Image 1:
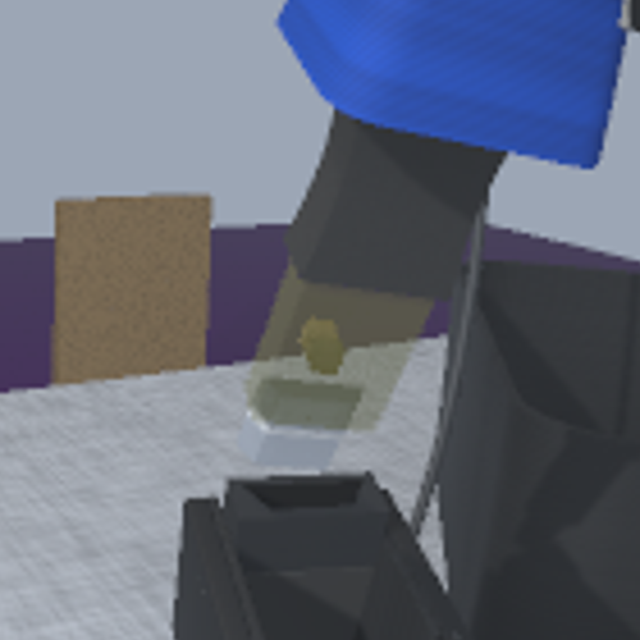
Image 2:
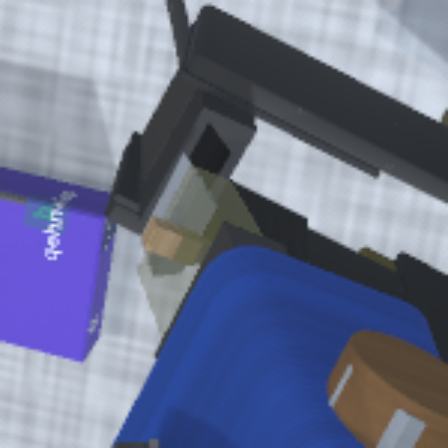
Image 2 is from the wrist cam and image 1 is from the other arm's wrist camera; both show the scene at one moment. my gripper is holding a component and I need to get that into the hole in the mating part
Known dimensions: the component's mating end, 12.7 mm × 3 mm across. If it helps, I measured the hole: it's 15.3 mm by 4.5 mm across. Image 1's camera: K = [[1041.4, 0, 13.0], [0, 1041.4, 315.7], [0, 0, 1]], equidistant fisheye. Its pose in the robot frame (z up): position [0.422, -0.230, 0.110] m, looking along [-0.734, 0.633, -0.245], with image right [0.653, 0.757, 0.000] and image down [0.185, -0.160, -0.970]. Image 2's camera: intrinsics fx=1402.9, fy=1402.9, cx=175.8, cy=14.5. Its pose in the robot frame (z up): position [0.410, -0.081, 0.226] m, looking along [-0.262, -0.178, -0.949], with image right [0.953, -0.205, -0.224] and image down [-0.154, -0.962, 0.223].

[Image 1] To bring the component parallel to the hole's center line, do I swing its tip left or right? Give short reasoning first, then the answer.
Tip at (287, 458)
50 mm back along its center line: (444, 64)
If it were straight, that would be at (348, 33)
The difference has a component of 97.7 px right
At about 10.59 px/mm, that's 97.7 / 10.59 = 9.2 mm
Its tail end leans asin(9.2 / 50) = 11° that way, so its tip points left
=> right
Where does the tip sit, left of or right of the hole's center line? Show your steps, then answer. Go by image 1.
Tip at (287, 458), hole at (308, 495)
Gap along the axis ≈ 3.6 mm
Pushed straight in, it lands at (283, 482)
Its miss has a component of 27.1 px left
Scale that way ≈ 8.39 px/mm
Offset = 27.1 / 8.39 = 3.2 mm
=> left
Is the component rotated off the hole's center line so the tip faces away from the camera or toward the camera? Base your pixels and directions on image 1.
away
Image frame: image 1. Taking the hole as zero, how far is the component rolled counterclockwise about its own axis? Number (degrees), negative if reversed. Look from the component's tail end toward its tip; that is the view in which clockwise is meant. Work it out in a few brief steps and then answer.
Across its tip, its midline runs from (240, 454) to (333, 462)
Matched to the hole, that would run from (240, 454) to (333, 462)
So it's rolled about 0°
=> 0
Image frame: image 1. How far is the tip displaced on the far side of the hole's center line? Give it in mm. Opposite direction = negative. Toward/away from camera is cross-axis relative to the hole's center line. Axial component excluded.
1.4
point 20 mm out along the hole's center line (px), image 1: (336, 350)
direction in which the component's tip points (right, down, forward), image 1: [-0.15, 0.79, 0.59]
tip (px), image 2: (171, 199)
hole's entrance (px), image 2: (197, 177)
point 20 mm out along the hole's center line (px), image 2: (202, 259)
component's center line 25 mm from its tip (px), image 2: (215, 292)
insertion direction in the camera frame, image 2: [-0.02, -0.36, 0.93]
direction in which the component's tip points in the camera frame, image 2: [-0.19, -0.28, 0.94]
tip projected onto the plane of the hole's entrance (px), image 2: (171, 186)
